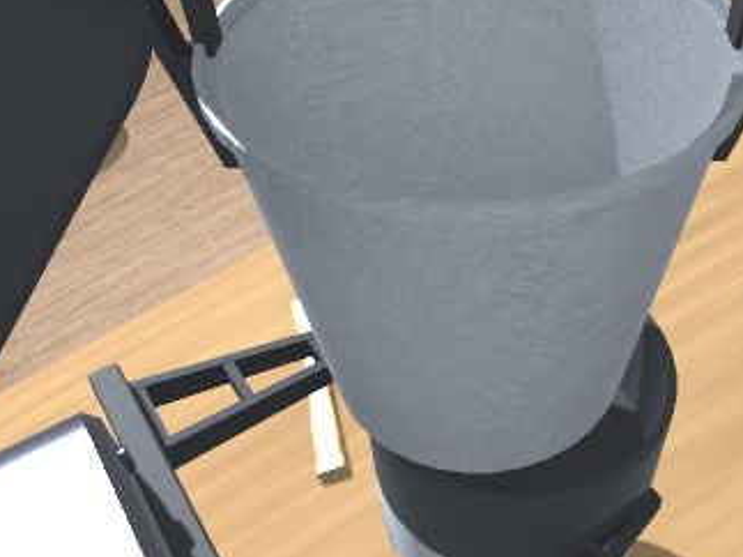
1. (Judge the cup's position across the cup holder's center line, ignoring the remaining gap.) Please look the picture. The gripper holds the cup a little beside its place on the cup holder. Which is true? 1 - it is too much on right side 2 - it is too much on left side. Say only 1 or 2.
2
